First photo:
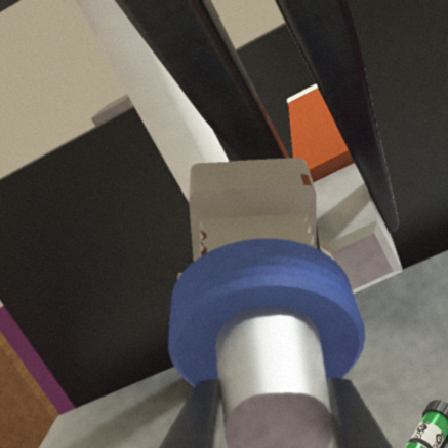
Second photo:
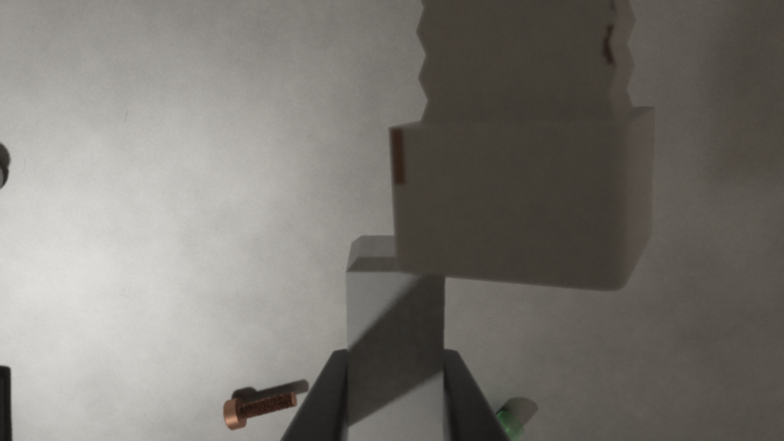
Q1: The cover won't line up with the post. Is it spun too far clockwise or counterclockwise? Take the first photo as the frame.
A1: It's spun 26° too far clockwise.
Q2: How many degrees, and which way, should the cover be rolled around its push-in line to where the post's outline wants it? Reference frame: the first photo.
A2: 26° counterclockwise.
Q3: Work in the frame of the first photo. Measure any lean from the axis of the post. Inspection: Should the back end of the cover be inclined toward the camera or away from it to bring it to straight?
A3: The back end should be inclined 2° toward the camera.
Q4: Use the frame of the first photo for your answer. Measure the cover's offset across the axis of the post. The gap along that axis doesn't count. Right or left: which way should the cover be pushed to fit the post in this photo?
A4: It should be pushed to the right.
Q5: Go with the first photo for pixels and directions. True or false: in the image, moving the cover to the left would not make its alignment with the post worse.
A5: False
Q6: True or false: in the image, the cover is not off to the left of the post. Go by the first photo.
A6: False
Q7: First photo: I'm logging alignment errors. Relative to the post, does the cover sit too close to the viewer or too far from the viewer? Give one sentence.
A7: It sits too close to the viewer.
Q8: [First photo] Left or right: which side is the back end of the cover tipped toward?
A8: Right
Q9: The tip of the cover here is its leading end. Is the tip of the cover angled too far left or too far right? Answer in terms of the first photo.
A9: Too far left
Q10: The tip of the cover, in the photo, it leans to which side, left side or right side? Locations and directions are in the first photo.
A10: left
